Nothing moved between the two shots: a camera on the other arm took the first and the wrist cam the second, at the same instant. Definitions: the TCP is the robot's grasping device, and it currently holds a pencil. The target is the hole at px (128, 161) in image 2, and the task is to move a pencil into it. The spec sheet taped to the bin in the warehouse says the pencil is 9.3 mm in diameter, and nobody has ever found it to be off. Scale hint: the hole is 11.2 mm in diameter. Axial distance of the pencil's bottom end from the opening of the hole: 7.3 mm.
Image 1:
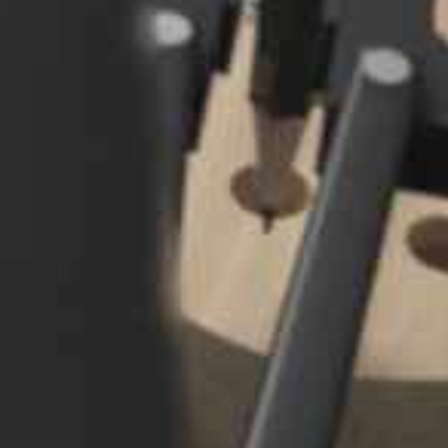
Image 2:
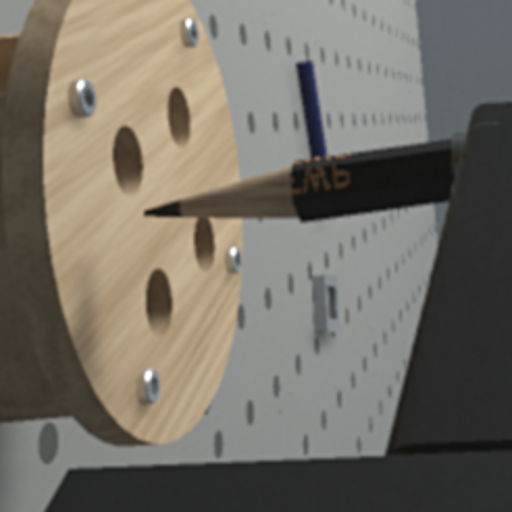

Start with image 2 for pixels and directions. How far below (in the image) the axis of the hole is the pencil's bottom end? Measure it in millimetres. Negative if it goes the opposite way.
8.1

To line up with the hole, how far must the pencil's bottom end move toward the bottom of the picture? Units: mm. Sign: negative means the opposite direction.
-8.1

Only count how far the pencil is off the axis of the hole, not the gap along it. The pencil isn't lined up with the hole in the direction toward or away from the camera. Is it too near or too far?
Too near

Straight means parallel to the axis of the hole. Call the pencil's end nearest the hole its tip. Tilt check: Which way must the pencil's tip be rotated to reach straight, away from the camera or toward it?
The tip must be rotated 3° away from the camera.

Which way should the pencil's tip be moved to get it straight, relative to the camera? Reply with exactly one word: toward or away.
away

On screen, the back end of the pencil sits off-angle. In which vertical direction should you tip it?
Down

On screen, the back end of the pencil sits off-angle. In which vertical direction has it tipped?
Up

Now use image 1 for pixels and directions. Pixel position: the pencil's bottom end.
x=266, y=232

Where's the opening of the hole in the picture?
x=270, y=190

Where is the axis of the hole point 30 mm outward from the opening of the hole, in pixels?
x=296, y=21

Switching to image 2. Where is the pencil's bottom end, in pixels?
x=144, y=213

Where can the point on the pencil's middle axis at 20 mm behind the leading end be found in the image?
x=285, y=193

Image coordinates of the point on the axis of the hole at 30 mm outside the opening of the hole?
x=320, y=143

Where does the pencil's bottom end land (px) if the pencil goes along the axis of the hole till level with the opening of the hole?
x=93, y=218

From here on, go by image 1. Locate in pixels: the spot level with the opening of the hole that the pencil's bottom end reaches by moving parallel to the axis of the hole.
x=260, y=271
